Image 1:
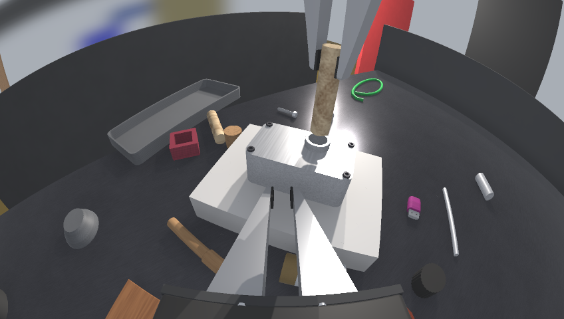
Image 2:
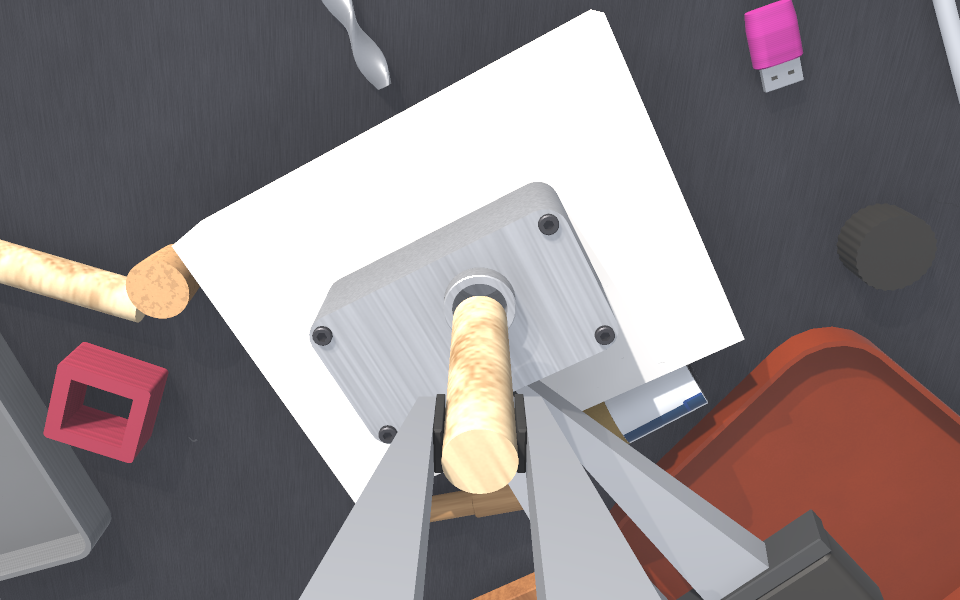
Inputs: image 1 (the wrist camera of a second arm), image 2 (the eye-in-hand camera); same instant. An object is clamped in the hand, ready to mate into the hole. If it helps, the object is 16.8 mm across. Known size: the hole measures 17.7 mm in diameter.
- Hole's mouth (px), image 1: (318, 138)
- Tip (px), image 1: (319, 130)
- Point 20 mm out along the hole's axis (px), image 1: (321, 119)
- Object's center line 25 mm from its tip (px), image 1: (324, 105)
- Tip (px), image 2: (479, 320)
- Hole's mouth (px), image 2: (479, 309)
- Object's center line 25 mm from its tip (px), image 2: (479, 358)
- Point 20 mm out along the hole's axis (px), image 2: (479, 336)
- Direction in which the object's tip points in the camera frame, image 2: [0.00, -0.39, 0.92]
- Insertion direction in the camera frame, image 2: [0.00, -0.39, 0.92]
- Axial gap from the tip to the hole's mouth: 8.8 mm
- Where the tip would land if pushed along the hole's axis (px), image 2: (479, 309)
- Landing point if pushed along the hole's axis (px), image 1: (318, 138)
